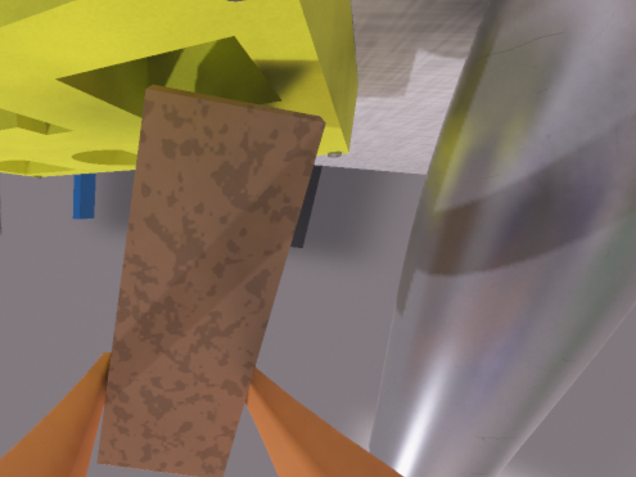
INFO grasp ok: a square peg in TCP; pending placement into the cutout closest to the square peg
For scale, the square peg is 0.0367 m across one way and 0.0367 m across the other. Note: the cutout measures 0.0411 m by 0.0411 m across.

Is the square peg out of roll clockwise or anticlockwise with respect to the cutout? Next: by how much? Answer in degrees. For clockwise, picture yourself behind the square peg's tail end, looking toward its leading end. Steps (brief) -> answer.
Across its leading end, its midline runs from (153, 103) to (291, 129)
Matched to the cutout, that would run from (162, 112) to (294, 121)
So it's rolled about 29° clockwise
Final answer: 29 degrees clockwise

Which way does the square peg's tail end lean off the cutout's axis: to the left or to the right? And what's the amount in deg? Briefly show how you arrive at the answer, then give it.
Leading end at (223, 116)
50 mm back along its center line: (184, 310)
If it were straight, that would be at (213, 315)
The difference has a component of 29.2 px to the left
At about 3.49 px/mm, that's 29.2 / 3.49 = 8.4 mm
Its tail end leans asin(8.4 / 50) = 10° that way, so its leading end points to the right
Final answer: 10 degrees left

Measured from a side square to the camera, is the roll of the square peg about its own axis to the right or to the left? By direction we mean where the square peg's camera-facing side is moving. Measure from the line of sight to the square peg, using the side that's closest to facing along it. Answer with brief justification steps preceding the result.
Across its leading end, its midline runs from (153, 103) to (291, 129)
Square to the camera, that would run from (154, 105) to (293, 127)
So it's rolled about 7° to the right
Final answer: right

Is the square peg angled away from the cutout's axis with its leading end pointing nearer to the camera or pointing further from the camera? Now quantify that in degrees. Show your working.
If it were straight, the square peg would be seen about 77° from end-on
It's seen about 80° from end-on
Its tail end leans 80 - 77 = 3° further from the camera, so its leading end points nearer to the camera
Final answer: 3 degrees nearer

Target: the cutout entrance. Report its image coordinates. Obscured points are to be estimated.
(178, 91)

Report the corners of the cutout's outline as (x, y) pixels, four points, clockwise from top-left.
(54, 79), (234, 35), (282, 101), (147, 120)

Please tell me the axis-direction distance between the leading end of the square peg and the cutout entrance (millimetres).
5.8

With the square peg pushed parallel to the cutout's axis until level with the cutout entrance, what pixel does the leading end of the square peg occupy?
(224, 89)
